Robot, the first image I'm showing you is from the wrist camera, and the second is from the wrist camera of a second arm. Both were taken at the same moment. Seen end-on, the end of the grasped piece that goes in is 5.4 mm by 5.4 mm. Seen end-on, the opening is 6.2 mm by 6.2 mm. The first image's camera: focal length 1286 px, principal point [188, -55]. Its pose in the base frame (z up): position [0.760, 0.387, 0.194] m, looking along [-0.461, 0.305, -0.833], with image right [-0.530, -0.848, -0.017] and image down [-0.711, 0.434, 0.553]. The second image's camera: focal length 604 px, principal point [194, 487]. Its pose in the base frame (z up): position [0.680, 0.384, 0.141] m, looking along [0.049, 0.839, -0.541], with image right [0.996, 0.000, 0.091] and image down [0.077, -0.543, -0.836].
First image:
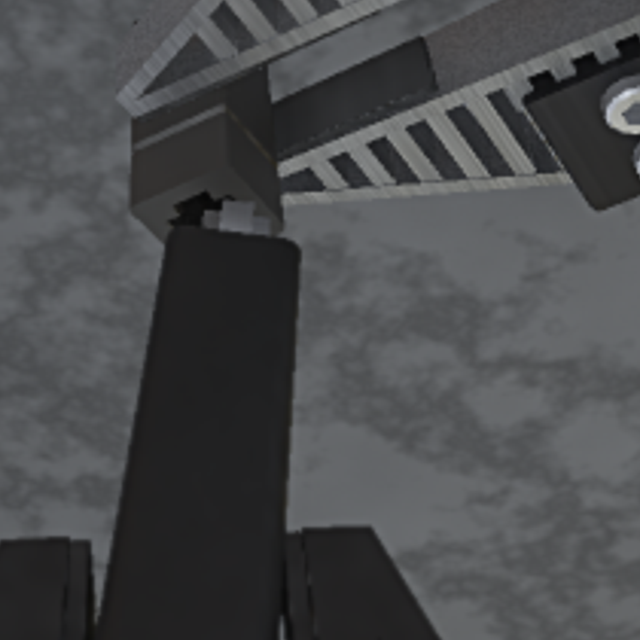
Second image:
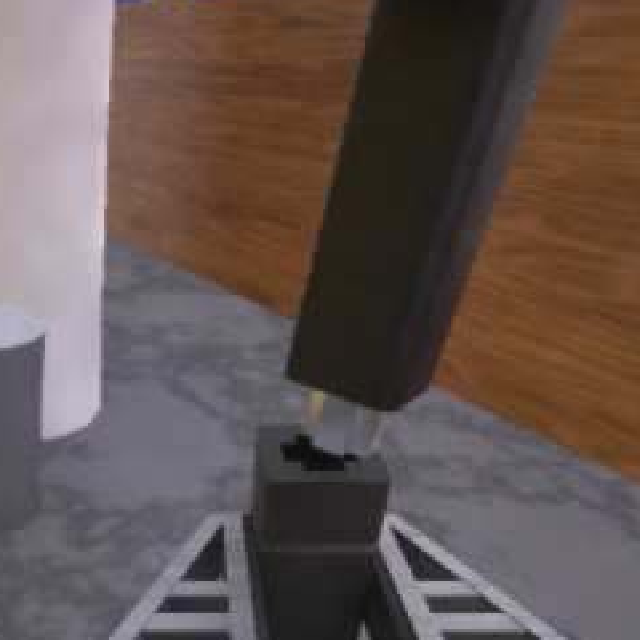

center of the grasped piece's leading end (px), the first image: [236, 224]
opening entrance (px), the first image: [208, 219]
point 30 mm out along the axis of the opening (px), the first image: [225, 577]
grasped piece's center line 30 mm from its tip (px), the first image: [195, 569]
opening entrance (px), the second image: [319, 451]
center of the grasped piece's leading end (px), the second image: [339, 442]
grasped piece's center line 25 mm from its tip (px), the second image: [458, 53]
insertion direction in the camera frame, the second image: [0.00, 0.84, 0.54]
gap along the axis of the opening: 0.0025 m
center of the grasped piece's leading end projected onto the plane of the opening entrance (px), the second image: [335, 469]
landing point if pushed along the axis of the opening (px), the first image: [234, 200]

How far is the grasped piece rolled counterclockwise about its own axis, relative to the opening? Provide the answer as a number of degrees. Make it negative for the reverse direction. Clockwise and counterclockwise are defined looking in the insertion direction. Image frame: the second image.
-35.0

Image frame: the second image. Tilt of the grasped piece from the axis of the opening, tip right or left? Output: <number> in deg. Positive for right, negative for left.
-8.0

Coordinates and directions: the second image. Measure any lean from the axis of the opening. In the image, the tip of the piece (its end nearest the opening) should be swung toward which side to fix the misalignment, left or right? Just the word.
right

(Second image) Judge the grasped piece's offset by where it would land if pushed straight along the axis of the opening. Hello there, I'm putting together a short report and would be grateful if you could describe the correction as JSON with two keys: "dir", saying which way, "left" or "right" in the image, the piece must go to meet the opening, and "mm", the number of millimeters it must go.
{"dir": "left", "mm": 1.5}

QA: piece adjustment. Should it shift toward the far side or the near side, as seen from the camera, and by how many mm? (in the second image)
Far side, 2.8 mm

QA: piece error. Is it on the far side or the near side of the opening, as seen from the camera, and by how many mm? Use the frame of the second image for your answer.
Near side, 2.8 mm

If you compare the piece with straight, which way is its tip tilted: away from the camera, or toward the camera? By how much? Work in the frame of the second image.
Toward the camera, 6.0 degrees

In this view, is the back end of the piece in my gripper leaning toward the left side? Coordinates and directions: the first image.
Yes

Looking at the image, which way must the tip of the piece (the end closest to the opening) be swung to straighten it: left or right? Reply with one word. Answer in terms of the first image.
left
